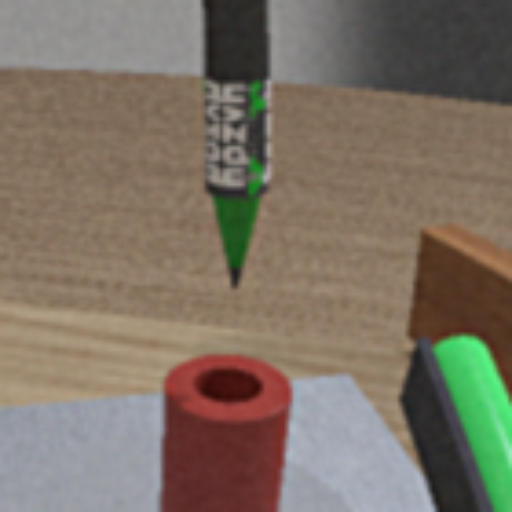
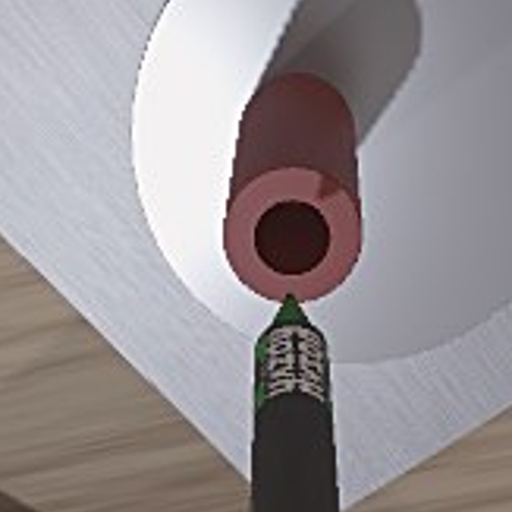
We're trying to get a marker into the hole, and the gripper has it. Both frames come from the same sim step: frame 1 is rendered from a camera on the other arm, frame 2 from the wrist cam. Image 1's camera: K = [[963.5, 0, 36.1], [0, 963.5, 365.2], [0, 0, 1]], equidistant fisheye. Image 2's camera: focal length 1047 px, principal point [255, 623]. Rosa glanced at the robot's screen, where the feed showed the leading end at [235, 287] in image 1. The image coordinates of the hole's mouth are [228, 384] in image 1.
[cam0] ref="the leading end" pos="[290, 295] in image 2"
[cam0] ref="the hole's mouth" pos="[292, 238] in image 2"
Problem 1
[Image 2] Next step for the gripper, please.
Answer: It's lined up and straight, so guide it straight in.
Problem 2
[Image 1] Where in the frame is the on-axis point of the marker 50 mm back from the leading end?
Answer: [236, 61]
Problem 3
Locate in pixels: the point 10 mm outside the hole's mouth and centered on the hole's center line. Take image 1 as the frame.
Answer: [230, 346]
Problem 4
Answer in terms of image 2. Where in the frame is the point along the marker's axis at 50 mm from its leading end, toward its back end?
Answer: [293, 437]
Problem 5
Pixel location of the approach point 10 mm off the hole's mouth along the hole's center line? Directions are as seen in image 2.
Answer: [291, 259]
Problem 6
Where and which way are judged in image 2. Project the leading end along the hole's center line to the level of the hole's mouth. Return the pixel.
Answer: [292, 241]
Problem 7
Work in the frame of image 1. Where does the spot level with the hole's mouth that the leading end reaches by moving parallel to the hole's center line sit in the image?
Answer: [229, 383]
